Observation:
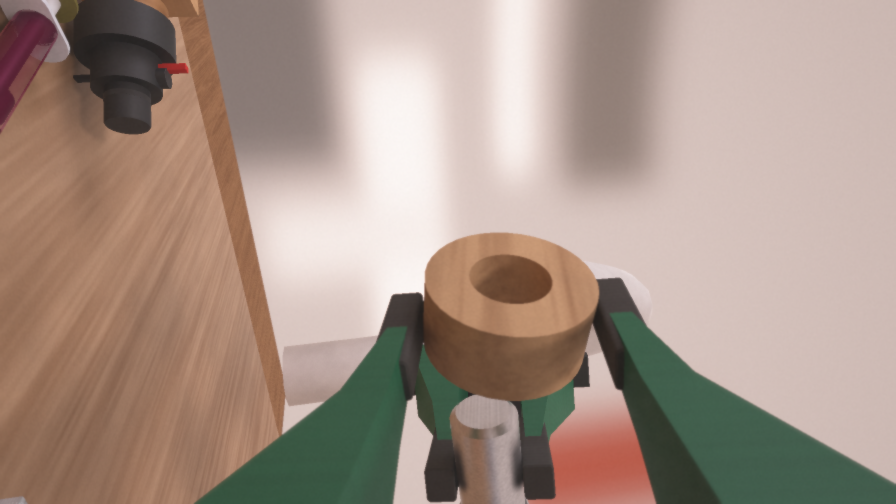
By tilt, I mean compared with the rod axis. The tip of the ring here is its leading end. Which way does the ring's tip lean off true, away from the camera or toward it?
Away
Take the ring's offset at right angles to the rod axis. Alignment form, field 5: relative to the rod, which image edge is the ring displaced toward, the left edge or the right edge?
Right edge
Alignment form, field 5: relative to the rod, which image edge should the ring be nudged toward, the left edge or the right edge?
Left edge
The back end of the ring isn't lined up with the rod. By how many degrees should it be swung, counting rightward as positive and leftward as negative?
-9°
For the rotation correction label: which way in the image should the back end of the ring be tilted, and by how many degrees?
Left, 9°
